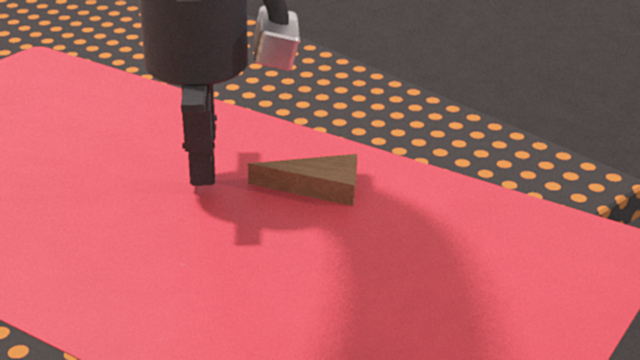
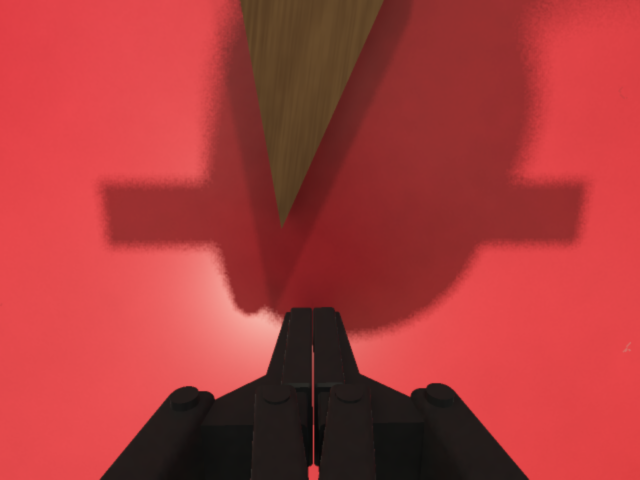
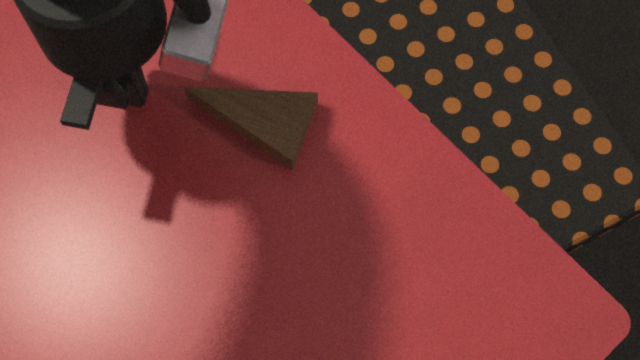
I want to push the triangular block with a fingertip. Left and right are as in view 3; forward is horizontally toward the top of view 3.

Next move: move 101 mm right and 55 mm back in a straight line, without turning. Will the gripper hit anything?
Yes
